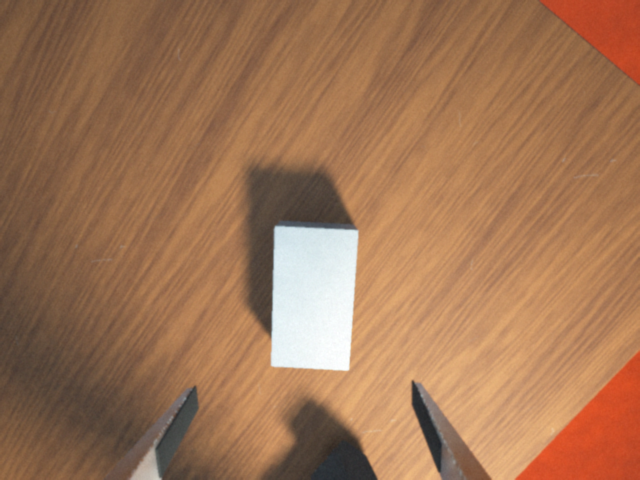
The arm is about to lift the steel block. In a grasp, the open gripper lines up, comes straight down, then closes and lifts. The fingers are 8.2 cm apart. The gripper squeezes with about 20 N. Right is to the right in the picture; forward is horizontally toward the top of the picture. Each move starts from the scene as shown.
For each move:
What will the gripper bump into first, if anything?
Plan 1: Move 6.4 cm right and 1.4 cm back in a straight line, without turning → Nothing
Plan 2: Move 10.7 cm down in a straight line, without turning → Nothing
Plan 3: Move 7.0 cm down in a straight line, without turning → Nothing
